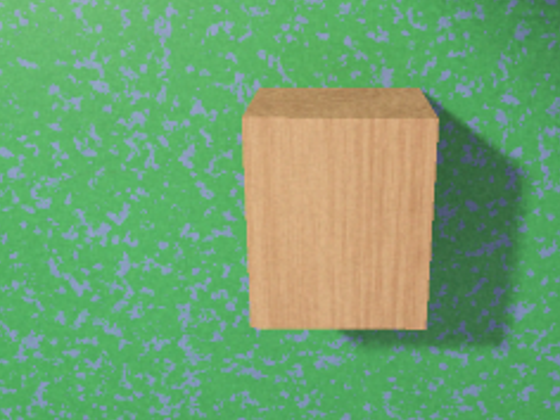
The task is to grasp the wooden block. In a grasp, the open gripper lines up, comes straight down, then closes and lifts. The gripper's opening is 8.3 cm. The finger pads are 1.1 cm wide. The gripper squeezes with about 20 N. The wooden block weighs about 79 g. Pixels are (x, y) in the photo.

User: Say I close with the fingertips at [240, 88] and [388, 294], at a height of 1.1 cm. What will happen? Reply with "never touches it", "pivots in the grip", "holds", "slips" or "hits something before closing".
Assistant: holds
